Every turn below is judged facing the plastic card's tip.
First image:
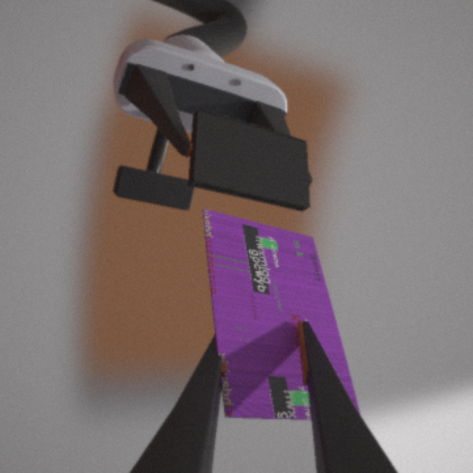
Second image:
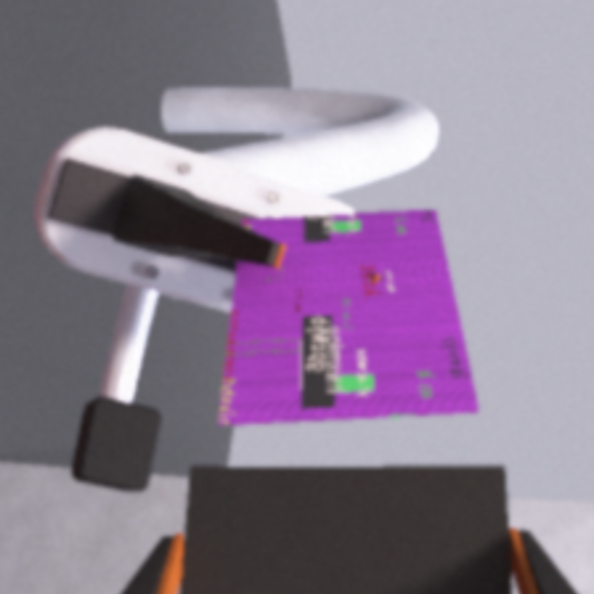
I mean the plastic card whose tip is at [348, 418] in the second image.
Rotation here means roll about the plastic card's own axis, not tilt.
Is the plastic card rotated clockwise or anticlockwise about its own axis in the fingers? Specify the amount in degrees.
Anticlockwise, 30°
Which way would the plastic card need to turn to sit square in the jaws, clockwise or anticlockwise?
Clockwise
